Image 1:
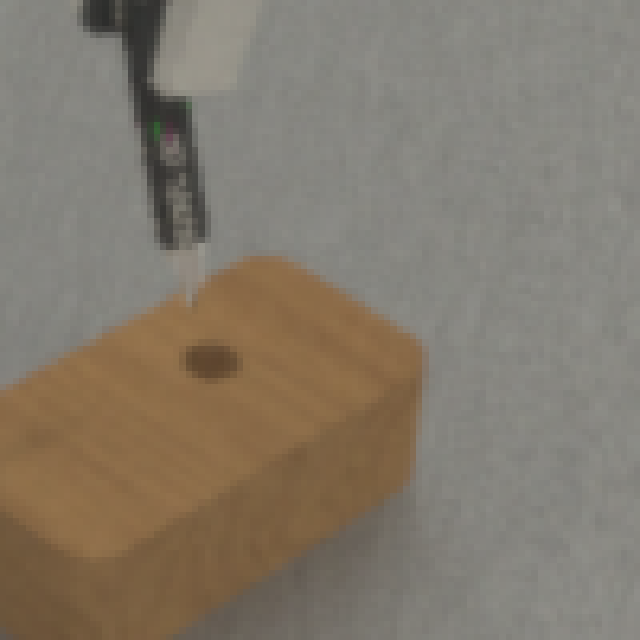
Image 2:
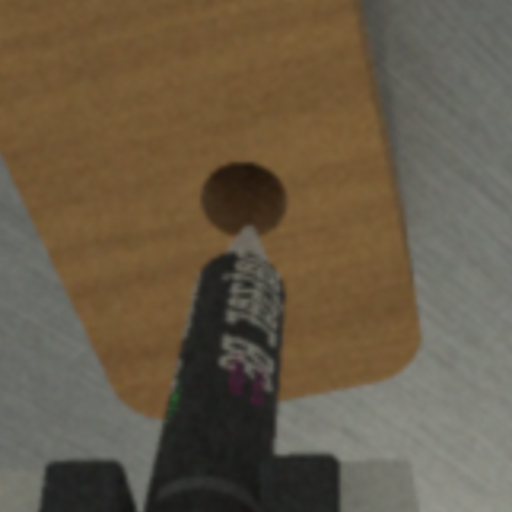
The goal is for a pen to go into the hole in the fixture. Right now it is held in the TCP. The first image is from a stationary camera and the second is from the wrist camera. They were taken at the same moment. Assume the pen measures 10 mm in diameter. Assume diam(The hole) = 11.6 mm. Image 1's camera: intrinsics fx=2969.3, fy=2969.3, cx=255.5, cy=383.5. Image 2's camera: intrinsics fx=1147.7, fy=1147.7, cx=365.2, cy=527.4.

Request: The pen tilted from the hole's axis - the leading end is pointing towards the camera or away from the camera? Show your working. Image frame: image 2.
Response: If it were straight, the pen would be seen about 32° from end-on
It's seen about 21° from end-on
Its tail end leans 32 - 21 = 11° towards the camera, so its leading end points away from the camera
Final answer: away
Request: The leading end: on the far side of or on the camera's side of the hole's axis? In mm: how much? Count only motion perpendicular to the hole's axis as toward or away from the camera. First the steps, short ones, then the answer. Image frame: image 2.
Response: Image 2: leading end at (249, 228), hole at (244, 201)
Image 1: leading end at (194, 310), hole at (211, 361)
Let g be the gap along the axis, d the offset away from image 2's camera, and s the offset to the right in image 2
s ≈ 0.8 mm
In image 2 it looks 3.3 mm out along the axis: 0.52 g + 0.86 d = 3.3
In image 1 it looks 9.3 mm out along the axis: 0.79 g + 0.3 d + 0.53 s = 9.3
Solving: g = 12.7 mm, d = -3.8 mm
Final answer: camera's side, 3.8 mm
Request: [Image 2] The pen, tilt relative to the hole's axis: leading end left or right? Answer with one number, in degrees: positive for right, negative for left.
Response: 2
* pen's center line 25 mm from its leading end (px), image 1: (178, 211)
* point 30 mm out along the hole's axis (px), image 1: (219, 232)
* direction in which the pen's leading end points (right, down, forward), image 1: [0.10, 0.69, 0.71]
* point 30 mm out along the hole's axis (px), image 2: (238, 339)
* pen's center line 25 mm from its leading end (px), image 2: (237, 314)
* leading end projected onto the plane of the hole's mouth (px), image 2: (251, 175)
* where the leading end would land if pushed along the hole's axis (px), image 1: (191, 363)
